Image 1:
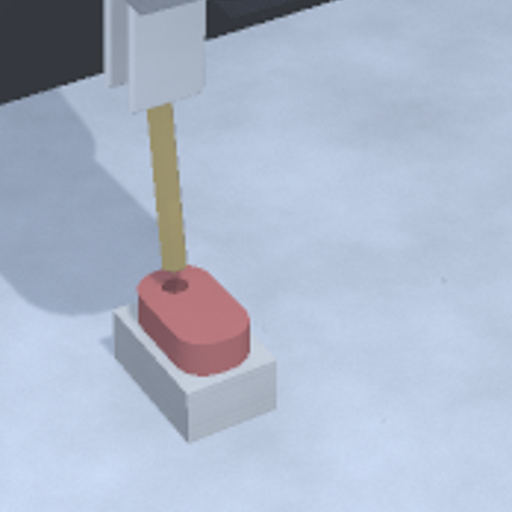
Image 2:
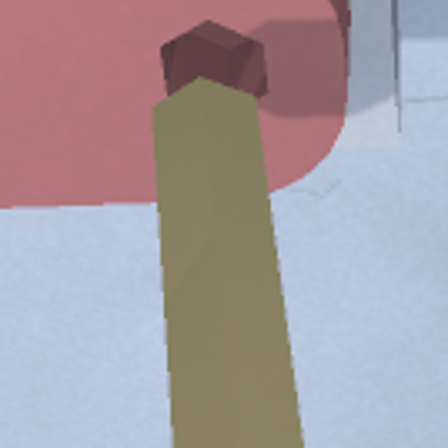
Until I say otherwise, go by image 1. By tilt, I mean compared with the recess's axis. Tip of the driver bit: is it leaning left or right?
Right.
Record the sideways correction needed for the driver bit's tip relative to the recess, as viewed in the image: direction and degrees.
Left, 3°
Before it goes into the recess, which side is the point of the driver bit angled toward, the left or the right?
It's angled toward the right.
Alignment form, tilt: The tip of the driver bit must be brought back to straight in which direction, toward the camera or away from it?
The tip must be brought back 6° away from the camera.
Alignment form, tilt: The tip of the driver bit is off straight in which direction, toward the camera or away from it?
The tip is off straight by 6° toward the camera.
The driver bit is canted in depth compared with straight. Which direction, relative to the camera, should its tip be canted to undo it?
Away from the camera
